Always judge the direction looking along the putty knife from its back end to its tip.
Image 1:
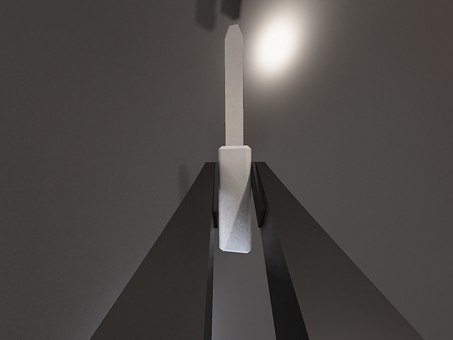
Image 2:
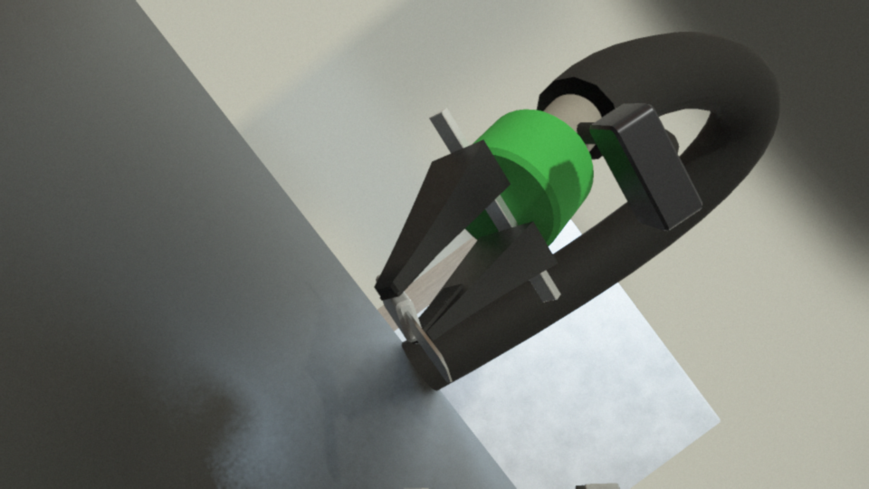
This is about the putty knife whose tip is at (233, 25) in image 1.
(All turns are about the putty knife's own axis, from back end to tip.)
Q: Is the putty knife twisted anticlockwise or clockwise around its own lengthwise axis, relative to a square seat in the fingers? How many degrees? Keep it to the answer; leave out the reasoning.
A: anticlockwise, 15.1 degrees
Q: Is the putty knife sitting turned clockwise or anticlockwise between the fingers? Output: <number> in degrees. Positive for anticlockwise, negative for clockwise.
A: 15.1
